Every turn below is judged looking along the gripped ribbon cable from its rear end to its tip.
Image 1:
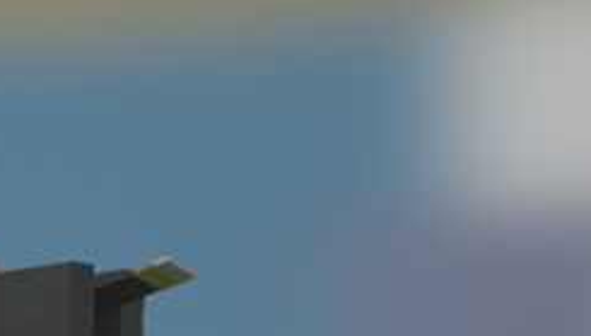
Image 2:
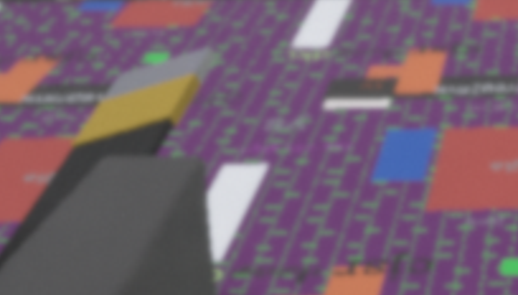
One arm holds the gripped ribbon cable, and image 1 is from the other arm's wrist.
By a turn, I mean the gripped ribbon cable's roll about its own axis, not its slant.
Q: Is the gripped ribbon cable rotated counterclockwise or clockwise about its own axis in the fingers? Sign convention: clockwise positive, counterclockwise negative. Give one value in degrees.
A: -19
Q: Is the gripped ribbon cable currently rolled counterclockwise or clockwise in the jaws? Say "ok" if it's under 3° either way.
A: counterclockwise
